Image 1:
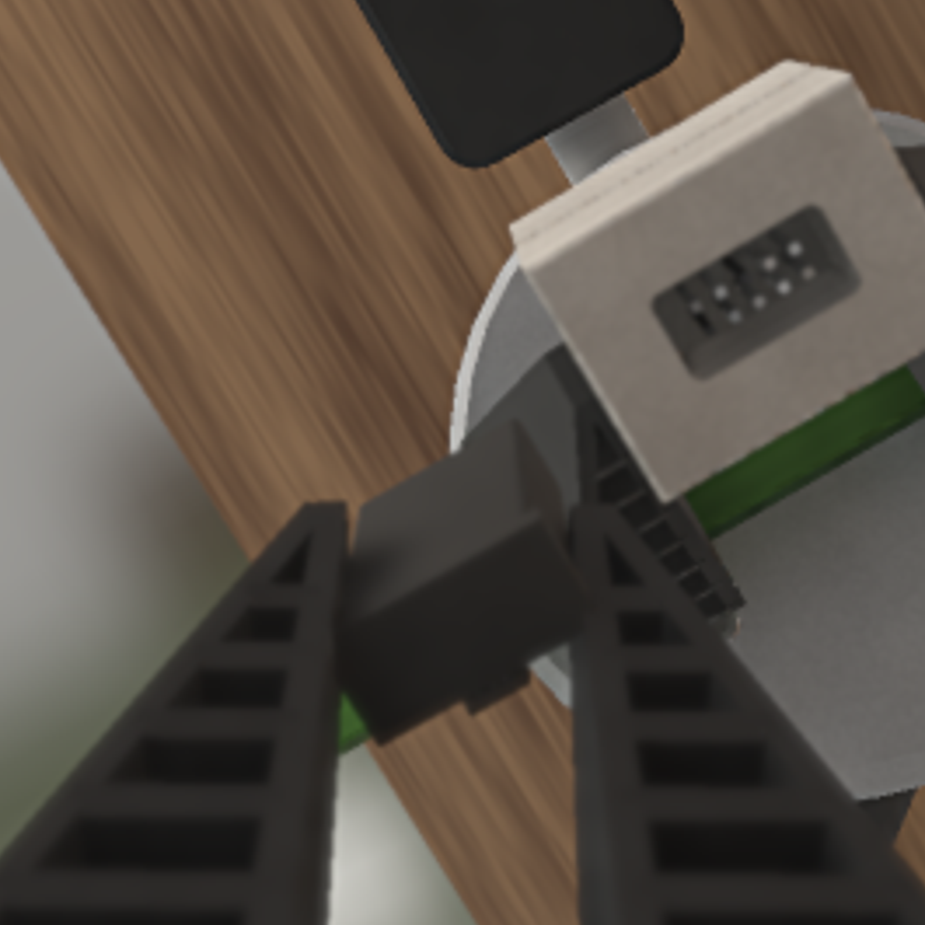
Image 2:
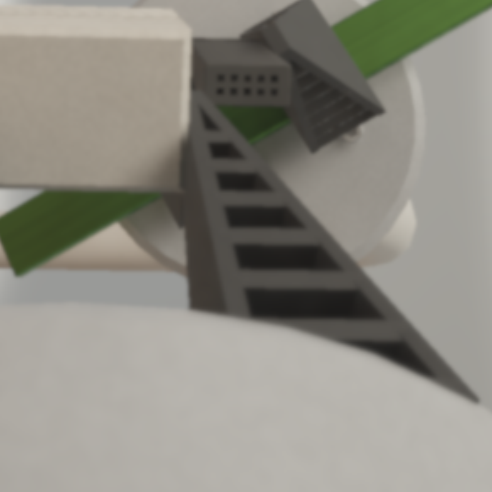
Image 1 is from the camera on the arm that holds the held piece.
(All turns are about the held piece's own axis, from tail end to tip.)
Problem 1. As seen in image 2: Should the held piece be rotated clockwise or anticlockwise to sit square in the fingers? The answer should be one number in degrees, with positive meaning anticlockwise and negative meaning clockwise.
31.3
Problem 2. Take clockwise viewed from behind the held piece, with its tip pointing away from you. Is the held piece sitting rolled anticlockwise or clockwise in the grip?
Anticlockwise
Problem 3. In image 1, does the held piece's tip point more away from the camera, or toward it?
Away
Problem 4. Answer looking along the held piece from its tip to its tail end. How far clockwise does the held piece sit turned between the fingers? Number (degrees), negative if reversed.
31.3
